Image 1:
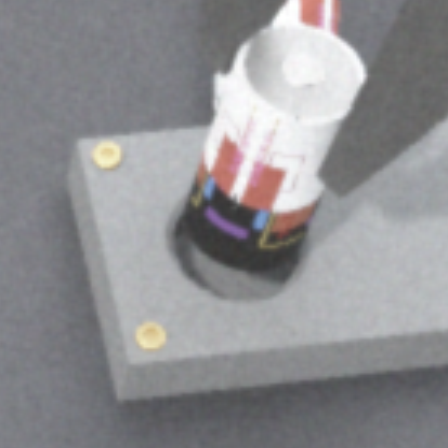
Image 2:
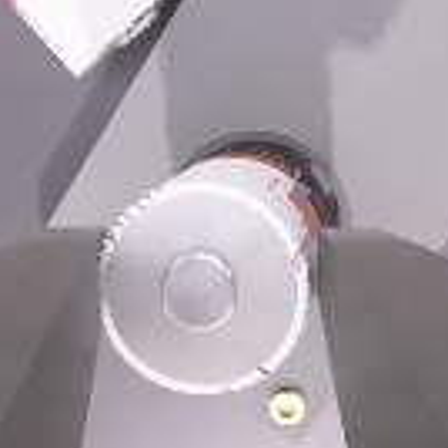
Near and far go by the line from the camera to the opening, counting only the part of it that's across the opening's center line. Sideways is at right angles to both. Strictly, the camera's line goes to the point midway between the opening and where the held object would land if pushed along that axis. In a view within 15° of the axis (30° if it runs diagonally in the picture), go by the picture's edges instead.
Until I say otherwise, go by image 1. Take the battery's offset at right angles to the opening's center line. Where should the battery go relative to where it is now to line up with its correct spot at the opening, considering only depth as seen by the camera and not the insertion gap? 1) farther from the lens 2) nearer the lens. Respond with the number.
2
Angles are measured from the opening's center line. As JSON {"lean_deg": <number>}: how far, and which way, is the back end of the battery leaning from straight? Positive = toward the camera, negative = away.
{"lean_deg": -7}
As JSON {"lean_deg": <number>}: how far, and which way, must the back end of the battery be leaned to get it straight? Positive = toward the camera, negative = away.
{"lean_deg": 7}
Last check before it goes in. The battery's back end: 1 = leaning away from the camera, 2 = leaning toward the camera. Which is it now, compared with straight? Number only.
1
